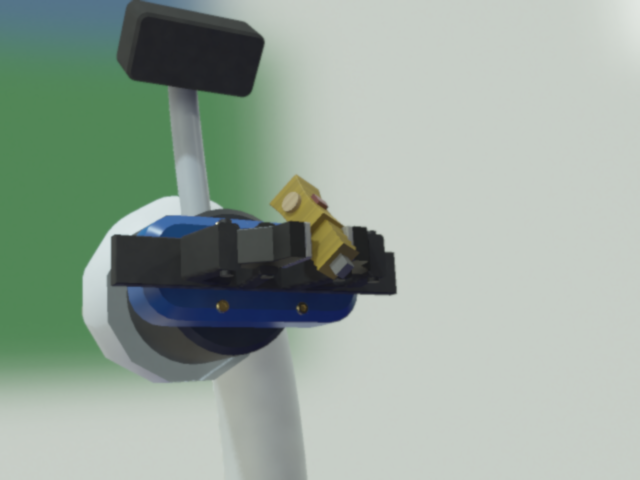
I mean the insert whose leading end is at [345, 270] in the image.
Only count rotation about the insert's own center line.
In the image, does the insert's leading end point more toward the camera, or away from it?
toward
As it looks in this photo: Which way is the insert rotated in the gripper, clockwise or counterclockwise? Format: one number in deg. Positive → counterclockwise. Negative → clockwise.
-25
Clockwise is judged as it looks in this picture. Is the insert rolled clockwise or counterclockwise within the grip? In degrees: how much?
clockwise, 25°
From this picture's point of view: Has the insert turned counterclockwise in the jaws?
no
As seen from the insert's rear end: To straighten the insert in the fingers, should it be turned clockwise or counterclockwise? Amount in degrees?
clockwise, 25°
